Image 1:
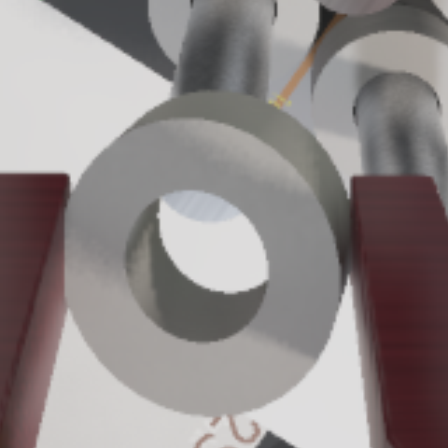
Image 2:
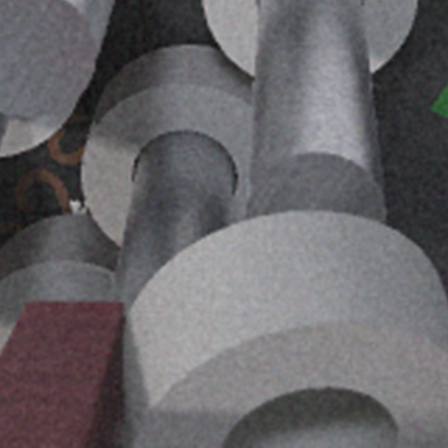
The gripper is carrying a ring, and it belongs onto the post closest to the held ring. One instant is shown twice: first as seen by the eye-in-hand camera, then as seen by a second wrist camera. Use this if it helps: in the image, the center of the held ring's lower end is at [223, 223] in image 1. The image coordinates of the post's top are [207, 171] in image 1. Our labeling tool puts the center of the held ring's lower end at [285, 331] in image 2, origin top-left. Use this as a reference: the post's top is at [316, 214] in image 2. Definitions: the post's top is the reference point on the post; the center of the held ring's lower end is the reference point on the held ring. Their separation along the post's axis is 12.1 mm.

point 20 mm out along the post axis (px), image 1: [187, 296]
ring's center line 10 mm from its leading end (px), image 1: [195, 266]
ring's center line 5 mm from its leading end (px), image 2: [296, 388]
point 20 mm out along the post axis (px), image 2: [321, 382]
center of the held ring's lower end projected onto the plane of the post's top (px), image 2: [286, 235]
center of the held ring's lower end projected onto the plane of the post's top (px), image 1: [231, 155]

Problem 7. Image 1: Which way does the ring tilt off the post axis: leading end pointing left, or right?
right

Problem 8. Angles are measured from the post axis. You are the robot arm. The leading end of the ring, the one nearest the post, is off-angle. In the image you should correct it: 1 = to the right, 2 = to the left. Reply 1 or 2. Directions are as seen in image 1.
2

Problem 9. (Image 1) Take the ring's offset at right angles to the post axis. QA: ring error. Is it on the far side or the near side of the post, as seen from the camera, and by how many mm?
Near side, 2.2 mm

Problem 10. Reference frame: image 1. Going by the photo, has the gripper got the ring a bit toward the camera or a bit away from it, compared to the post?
A bit toward the camera, 2.2 mm.

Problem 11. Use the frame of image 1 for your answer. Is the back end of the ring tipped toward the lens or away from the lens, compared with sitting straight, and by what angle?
Toward the lens, 11°

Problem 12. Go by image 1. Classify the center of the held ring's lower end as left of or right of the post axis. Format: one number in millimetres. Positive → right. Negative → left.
2.2

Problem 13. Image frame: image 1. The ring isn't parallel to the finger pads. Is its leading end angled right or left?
right
